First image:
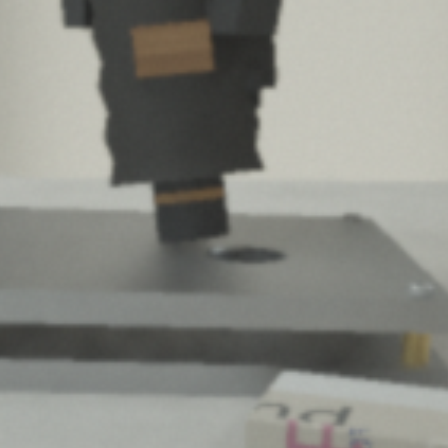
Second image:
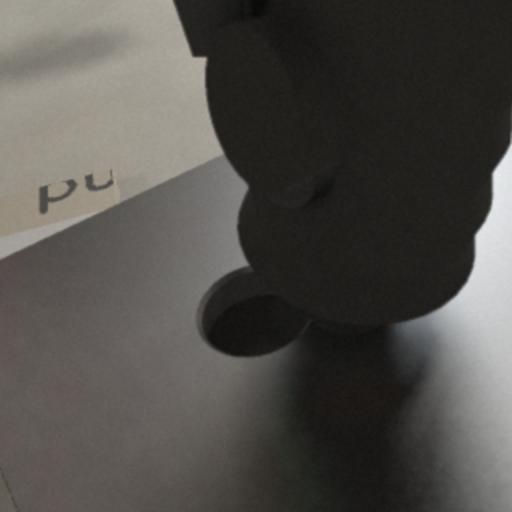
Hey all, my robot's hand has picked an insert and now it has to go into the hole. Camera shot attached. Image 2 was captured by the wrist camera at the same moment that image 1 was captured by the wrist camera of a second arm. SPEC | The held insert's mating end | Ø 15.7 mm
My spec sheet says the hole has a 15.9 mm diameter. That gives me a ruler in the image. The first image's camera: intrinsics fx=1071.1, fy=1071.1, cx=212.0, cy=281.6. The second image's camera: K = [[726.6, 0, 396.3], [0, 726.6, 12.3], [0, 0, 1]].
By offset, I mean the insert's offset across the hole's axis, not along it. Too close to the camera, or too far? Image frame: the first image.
Too far.
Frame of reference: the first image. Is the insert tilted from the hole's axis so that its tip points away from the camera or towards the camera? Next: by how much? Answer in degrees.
7 degrees towards
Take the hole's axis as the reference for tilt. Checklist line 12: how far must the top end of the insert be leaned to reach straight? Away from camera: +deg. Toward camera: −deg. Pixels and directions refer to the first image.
-7°
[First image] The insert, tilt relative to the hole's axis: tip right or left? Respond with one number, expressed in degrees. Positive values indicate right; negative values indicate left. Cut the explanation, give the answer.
8
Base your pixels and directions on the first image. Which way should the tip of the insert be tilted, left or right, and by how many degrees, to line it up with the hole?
Left, 8 degrees
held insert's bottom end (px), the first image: (194, 238)
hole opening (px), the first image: (245, 254)
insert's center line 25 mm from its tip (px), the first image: (181, 121)
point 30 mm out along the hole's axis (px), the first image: (251, 108)
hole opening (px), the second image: (256, 307)
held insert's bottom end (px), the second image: (345, 291)
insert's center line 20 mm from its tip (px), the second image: (367, 185)
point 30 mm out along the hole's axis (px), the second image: (234, 139)
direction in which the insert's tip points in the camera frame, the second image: [-0.18, 0.89, 0.43]
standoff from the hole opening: 0.15 cm
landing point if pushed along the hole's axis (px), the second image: (346, 299)
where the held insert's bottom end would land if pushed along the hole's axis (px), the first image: (194, 245)
